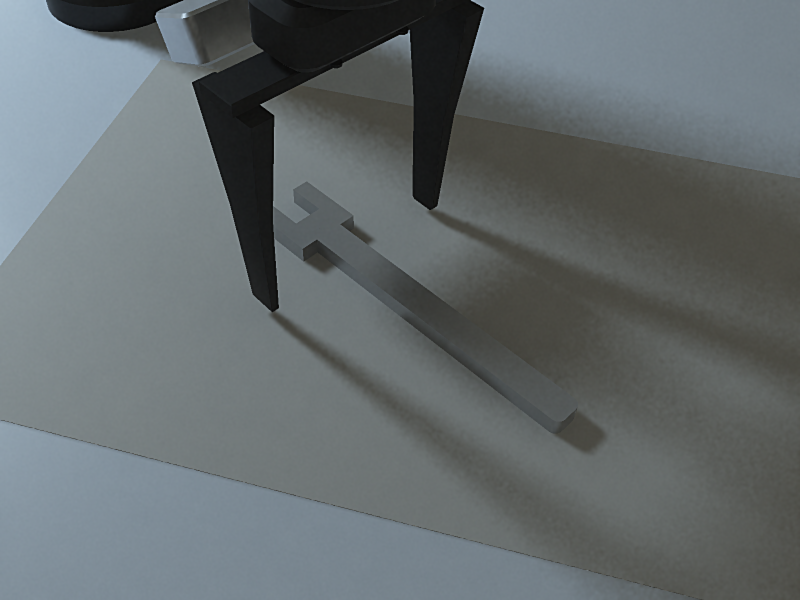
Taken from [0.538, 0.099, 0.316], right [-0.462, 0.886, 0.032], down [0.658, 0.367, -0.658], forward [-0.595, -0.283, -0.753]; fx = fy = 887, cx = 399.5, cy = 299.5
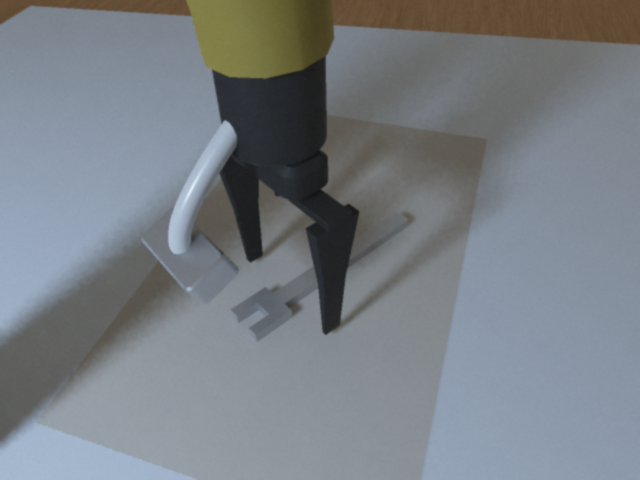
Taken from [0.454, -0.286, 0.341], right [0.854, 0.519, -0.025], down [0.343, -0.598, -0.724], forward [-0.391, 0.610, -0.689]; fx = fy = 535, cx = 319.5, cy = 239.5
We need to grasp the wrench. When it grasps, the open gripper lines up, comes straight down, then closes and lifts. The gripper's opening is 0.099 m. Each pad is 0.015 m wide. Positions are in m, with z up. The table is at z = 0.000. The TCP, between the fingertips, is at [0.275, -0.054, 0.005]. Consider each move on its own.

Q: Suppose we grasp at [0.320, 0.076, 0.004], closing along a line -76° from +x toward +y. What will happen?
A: A finger catches its edge, and pushes it aside.

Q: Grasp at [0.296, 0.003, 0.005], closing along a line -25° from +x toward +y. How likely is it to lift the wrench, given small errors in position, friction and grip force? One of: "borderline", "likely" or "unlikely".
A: likely

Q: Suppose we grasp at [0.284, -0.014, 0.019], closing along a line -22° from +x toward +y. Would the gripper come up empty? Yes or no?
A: Yes

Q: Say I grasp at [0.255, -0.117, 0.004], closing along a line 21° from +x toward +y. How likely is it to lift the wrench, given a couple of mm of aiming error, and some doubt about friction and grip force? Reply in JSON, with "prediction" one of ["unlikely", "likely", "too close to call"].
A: {"prediction": "unlikely"}

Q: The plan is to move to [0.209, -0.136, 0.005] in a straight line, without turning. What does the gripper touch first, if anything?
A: Nothing

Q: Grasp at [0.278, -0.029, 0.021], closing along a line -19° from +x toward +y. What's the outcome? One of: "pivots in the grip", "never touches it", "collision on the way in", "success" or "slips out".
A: never touches it
